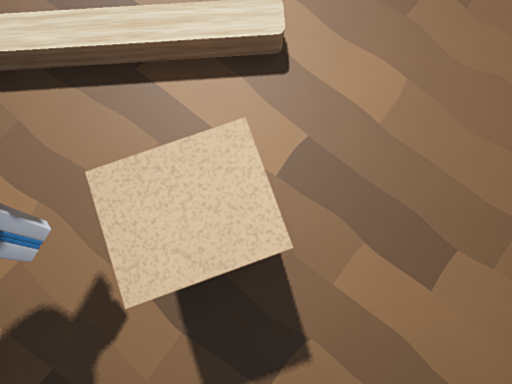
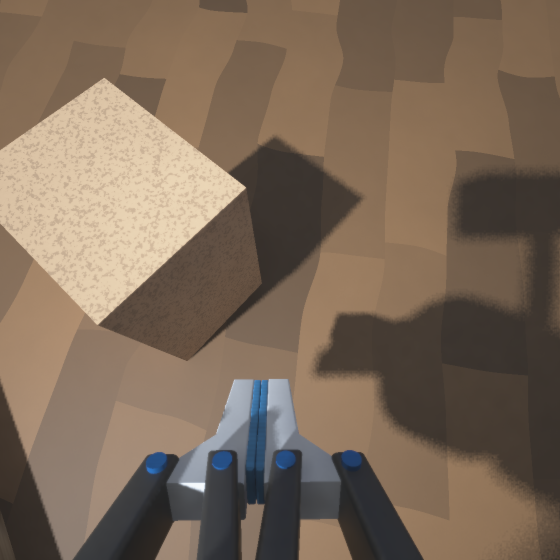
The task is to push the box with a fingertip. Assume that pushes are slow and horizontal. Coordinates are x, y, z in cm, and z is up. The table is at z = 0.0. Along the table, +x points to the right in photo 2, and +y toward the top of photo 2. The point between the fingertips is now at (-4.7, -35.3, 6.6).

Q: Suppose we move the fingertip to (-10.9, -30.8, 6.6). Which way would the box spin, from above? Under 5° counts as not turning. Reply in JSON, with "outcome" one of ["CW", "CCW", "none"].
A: {"outcome": "CW"}
